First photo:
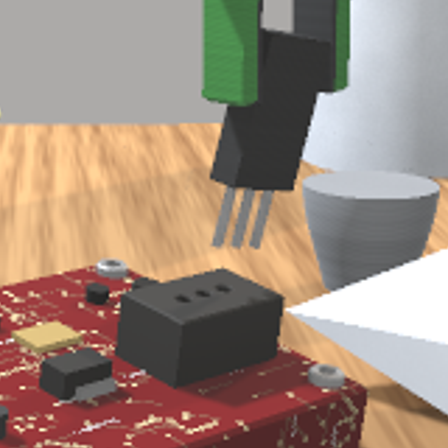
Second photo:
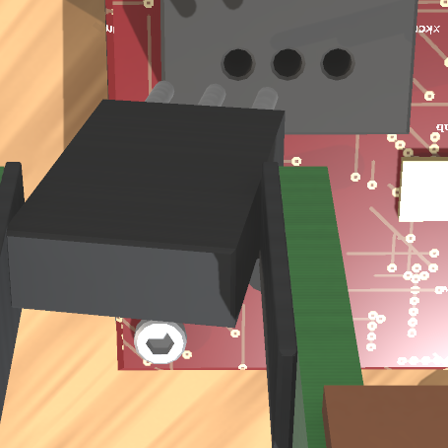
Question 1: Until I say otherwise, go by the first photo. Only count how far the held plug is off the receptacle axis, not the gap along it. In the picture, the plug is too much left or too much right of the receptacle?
Too much right
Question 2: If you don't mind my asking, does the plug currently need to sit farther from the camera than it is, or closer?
closer
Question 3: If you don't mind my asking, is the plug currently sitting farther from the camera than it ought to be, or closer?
farther
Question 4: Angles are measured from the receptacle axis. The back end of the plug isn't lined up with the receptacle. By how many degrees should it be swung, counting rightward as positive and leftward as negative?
-6.7°
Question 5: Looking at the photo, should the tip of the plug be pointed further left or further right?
It should be pointed further right.
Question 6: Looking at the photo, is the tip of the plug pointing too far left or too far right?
It's pointing too far left.
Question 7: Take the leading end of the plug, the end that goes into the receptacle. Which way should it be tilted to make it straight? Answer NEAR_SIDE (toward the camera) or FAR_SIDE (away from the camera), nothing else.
FAR_SIDE
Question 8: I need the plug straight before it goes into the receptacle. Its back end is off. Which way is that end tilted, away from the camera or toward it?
Away from the camera.
